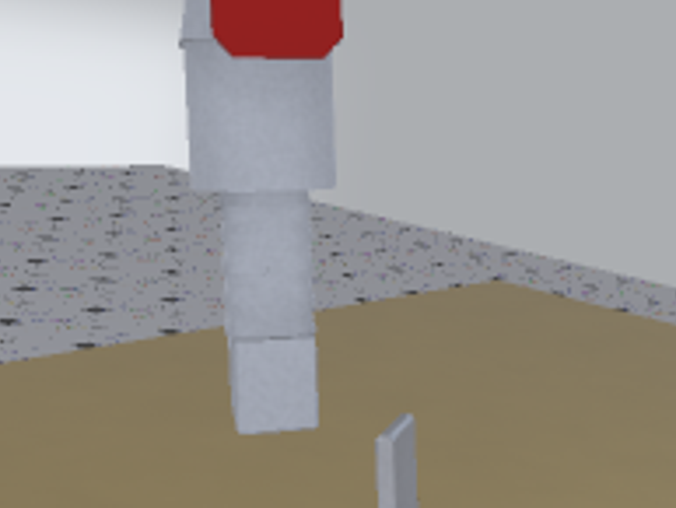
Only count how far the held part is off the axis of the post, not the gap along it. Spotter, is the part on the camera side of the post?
No
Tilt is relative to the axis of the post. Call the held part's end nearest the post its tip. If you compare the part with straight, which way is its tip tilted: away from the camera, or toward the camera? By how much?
Toward the camera, 2.2 degrees
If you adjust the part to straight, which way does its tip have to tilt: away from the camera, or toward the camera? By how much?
Away from the camera, 2.2 degrees
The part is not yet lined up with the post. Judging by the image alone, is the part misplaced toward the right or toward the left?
Toward the left
